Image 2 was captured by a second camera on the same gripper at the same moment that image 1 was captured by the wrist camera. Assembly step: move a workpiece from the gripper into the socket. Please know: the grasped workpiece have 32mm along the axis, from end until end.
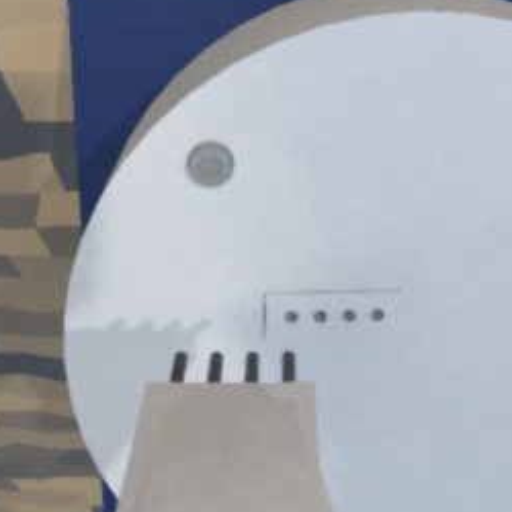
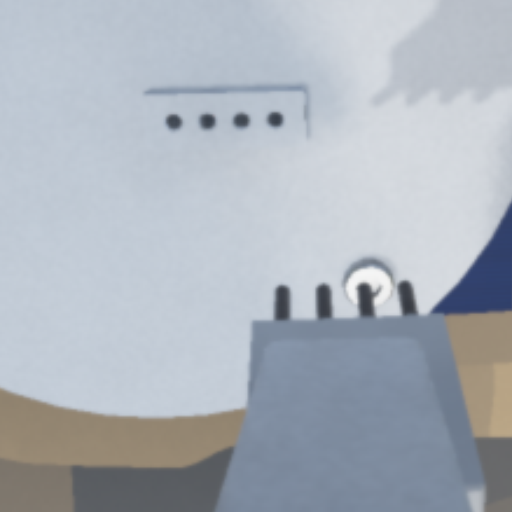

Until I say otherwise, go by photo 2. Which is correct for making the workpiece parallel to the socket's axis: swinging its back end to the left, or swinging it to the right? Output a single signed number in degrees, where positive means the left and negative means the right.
0
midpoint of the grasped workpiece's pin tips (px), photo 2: (343, 289)
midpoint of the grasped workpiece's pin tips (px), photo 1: (234, 357)
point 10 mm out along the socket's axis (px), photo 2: (218, 156)

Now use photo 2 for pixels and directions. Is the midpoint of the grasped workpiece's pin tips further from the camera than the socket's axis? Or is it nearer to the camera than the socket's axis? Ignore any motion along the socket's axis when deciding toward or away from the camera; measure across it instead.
further

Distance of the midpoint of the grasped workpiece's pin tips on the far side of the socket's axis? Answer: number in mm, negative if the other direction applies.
7
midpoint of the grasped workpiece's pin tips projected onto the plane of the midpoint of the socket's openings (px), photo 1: (242, 263)
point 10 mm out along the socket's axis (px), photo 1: (339, 355)
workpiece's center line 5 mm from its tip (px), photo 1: (232, 381)
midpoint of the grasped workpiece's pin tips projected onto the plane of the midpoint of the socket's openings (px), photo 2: (334, 183)
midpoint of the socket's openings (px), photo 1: (334, 317)
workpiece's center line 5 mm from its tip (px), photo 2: (346, 317)

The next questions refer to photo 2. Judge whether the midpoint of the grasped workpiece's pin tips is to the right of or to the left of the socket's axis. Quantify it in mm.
12 mm right

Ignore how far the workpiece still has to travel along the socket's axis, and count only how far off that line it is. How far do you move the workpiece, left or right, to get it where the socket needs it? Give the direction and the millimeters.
12 mm left
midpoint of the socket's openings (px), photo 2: (224, 121)
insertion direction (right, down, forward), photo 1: [0.05, -0.18, 0.98]

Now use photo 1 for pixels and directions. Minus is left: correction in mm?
11 mm

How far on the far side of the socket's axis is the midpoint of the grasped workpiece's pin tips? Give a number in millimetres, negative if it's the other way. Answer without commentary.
-7

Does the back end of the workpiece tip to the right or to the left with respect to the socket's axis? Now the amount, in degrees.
0°
